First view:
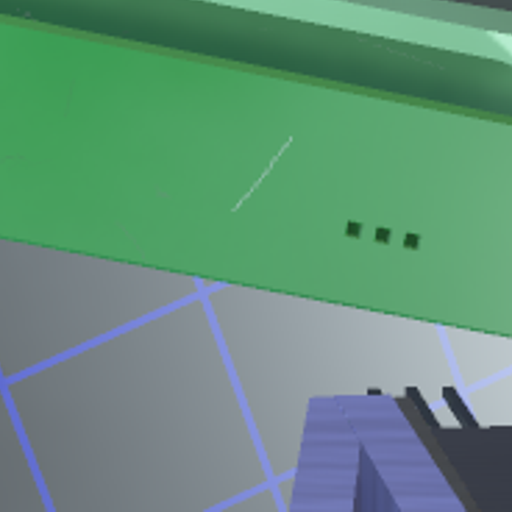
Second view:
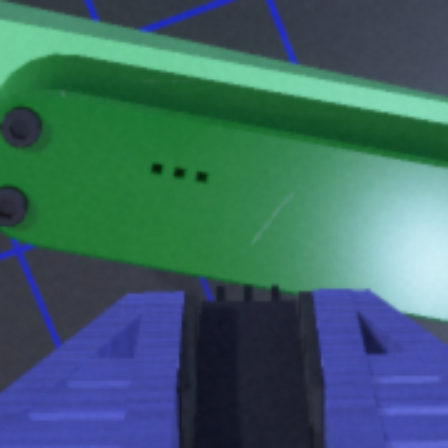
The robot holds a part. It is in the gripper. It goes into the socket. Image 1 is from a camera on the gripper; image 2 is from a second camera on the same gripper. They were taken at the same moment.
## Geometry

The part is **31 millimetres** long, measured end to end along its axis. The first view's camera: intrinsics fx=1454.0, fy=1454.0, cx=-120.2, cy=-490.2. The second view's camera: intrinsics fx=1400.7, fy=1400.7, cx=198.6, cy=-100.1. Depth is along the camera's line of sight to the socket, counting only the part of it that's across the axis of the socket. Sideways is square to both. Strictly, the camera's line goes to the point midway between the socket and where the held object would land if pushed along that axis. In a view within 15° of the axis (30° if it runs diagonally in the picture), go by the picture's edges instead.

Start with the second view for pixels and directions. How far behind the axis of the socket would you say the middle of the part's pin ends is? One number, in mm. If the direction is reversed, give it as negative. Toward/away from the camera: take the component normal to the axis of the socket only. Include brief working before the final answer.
The second view: tip at [248, 289], socket at [179, 173]
The first view: tip at [410, 392], socket at [383, 235]
Let g be the gap along the axis, d the offset away from the second view's camera, and s the offset to the right in the second view
s ≈ 7.4 mm
In the second view it looks 10.0 mm out along the axis: 0.35 g + 0.93 d - 0.06 s = 10.0
In the first view it looks 8.3 mm out along the axis: 0.55 g - 0.65 d - 0.52 s = 8.3
Solving: g = 24.5 mm, d = 2.0 mm
=> 2.0
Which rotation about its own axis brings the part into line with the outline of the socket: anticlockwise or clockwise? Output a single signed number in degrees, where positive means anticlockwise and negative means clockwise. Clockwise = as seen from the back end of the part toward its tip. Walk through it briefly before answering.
Across its tip, its midline runs from [217, 289] to [279, 288]
Matched to the socket, that would run from [217, 283] to [278, 294]
So it's rolled about 12° anticlockwise
=> -12
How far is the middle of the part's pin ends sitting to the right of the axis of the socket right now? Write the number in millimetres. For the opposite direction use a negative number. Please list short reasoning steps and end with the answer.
Tip at [248, 289], socket at [179, 173]
Gap along the axis ≈ 24.2 mm
Pushed straight in, it lands at [245, 193]
Its miss has a component of 66.8 px to the right
Scale that way ≈ 9.0 px/mm
Offset = 66.8 / 9.0 = 7.4 mm
=> 7.4
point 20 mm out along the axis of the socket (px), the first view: [489, 386]
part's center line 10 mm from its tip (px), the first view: [475, 498]
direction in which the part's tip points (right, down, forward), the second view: [0.02, -0.17, 0.99]
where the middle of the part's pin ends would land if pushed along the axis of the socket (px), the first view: [297, 208]
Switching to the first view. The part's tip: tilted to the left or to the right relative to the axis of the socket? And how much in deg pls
0°
